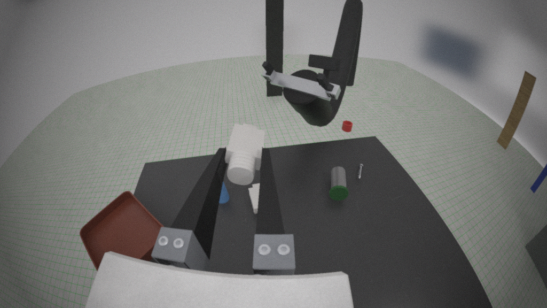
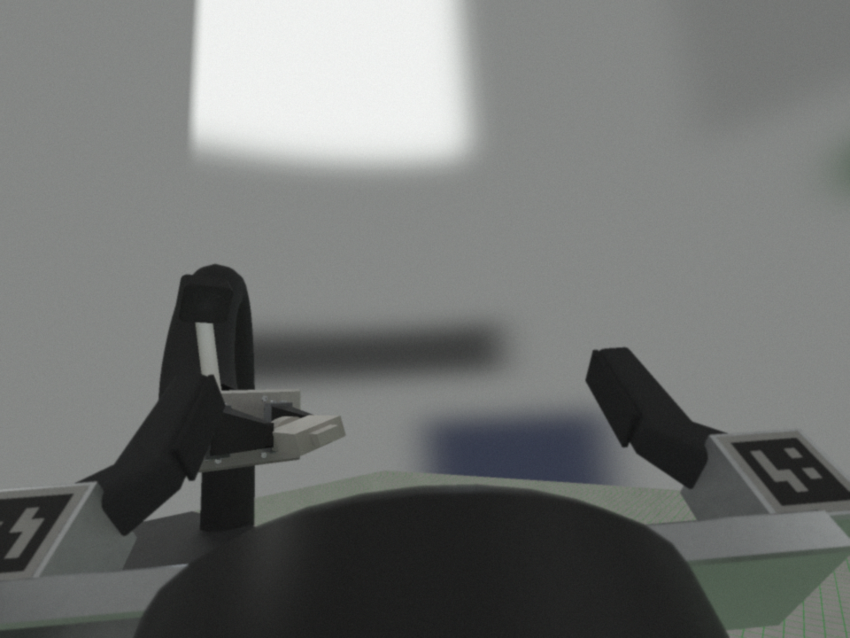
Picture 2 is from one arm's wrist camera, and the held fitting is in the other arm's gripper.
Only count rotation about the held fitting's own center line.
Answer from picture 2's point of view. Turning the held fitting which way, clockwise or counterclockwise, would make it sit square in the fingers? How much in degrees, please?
clockwise, 17°

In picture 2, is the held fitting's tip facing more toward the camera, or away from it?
toward
